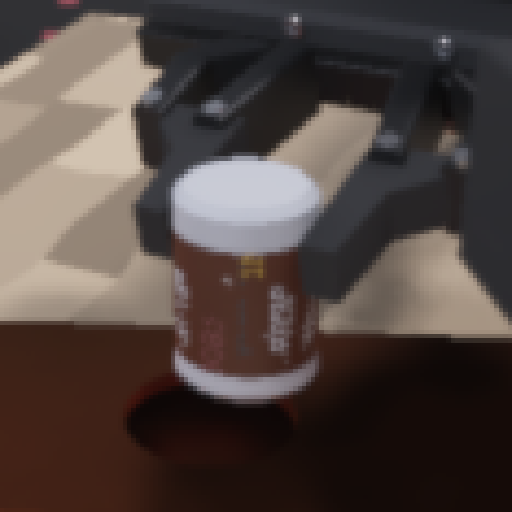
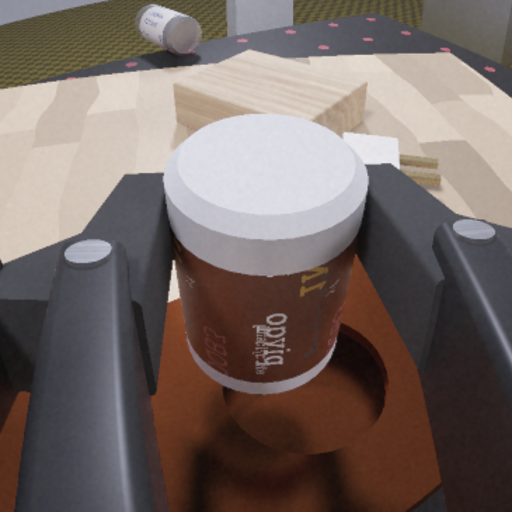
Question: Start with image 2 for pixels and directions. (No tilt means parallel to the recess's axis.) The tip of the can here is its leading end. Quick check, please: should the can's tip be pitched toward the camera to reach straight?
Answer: Yes

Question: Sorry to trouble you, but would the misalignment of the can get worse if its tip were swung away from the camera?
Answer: Yes

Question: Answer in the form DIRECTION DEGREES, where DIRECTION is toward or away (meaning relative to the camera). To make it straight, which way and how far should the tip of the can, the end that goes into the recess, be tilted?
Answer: toward 2

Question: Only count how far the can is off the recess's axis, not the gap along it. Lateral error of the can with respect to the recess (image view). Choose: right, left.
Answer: Left

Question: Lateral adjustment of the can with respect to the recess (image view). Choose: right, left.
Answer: Right
